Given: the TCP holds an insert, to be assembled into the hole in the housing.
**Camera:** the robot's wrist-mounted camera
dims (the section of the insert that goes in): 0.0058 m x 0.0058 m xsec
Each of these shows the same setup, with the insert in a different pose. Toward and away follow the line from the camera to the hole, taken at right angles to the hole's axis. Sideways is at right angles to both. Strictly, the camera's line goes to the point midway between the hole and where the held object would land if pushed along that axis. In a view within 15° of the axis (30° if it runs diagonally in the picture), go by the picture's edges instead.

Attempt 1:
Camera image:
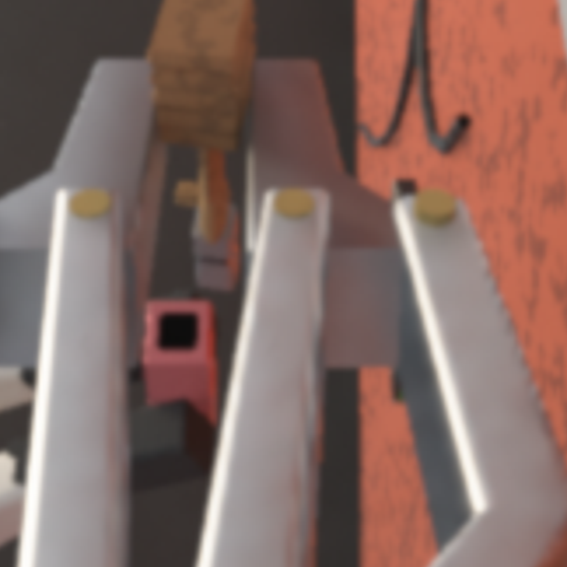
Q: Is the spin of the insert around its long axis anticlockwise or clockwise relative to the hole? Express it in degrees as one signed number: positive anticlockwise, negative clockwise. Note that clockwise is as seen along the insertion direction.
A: -9

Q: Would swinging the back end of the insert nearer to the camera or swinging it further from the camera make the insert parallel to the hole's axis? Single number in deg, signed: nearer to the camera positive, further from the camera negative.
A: 0

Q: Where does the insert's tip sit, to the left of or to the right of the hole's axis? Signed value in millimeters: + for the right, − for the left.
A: +6.8
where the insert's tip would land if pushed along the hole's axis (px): [220, 304]

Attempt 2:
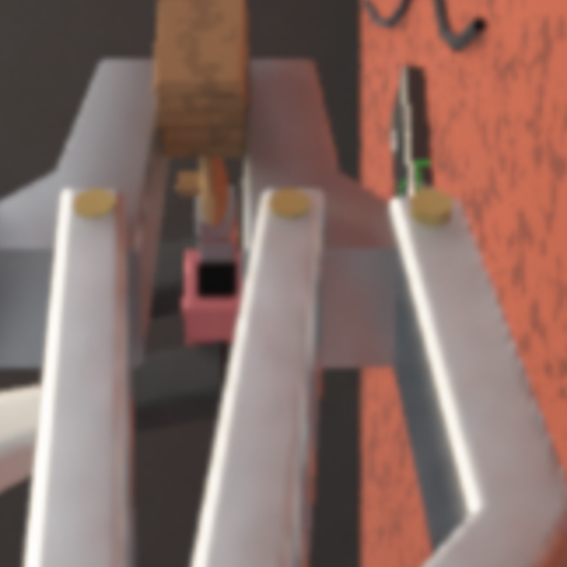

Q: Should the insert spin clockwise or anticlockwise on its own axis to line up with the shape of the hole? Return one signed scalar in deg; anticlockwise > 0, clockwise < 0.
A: 0

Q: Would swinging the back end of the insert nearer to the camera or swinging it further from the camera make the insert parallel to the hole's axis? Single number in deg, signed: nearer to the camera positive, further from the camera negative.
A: -1

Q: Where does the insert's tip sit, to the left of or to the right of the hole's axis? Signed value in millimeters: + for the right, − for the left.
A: +0.6
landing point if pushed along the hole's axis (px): [219, 255]

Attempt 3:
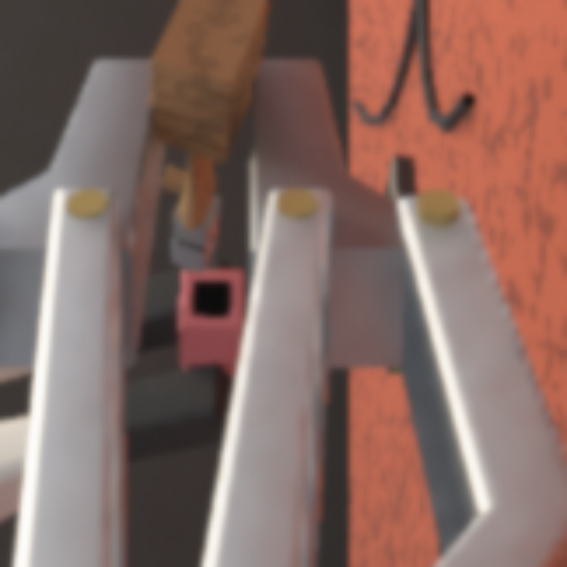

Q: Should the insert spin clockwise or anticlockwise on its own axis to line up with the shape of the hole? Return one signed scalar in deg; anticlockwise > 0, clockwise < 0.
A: +18

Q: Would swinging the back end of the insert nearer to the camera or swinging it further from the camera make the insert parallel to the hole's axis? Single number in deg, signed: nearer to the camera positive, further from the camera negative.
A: -5

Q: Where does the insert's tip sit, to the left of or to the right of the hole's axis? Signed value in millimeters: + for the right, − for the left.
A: -2.7
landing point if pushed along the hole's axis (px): [194, 287]

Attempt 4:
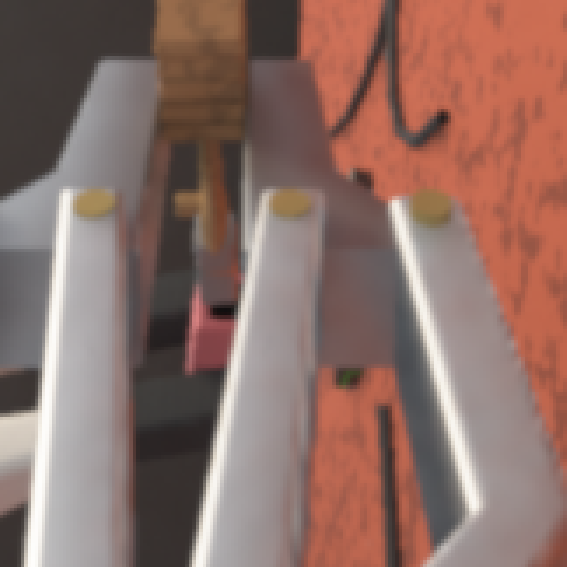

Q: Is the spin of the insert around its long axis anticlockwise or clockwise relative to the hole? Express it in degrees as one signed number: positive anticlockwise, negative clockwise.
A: 0

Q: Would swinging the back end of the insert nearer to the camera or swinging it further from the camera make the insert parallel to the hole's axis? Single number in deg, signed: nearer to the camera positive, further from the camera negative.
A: +4

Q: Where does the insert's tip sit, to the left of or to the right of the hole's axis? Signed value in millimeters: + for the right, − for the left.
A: -1.8
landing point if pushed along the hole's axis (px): [214, 317]

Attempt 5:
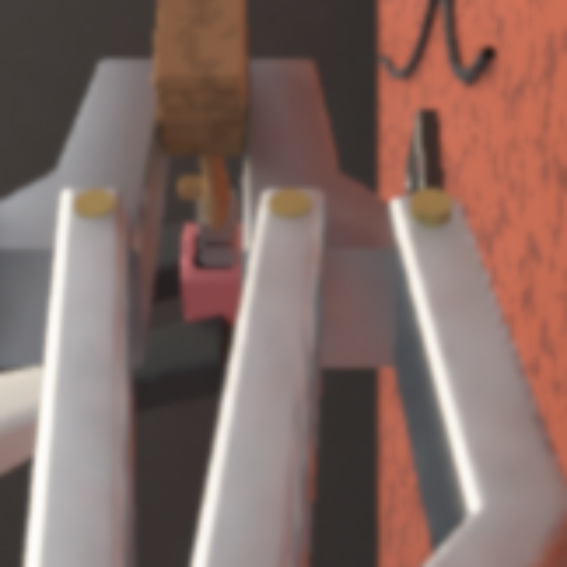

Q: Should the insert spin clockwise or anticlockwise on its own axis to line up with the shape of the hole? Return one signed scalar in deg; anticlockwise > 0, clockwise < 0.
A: -1

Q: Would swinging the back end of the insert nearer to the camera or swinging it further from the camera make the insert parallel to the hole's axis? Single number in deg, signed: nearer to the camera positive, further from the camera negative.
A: -3

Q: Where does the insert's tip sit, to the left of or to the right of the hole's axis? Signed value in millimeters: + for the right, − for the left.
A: +1.1
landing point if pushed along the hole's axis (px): [221, 257]

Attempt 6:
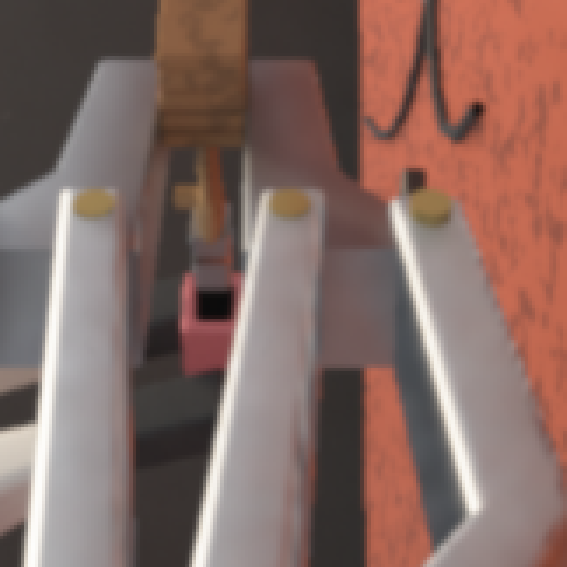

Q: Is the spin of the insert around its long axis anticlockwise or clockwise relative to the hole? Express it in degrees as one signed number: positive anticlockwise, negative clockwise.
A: 0

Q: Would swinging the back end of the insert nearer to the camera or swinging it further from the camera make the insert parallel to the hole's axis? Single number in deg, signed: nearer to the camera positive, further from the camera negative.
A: 0

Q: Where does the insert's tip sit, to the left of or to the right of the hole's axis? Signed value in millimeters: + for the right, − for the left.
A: 0.0
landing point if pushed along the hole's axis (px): [214, 301]

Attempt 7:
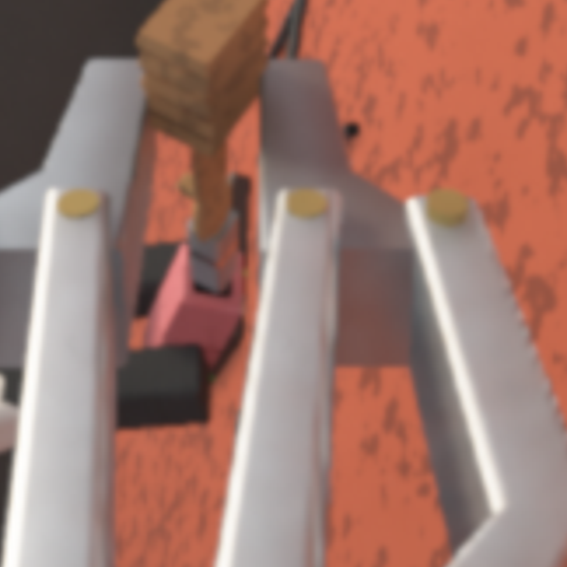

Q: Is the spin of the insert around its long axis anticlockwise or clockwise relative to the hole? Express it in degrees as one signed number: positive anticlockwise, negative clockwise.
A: -30

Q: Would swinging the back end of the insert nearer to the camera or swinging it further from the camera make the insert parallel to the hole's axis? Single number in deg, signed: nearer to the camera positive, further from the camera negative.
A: -7
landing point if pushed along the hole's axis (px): [212, 276]
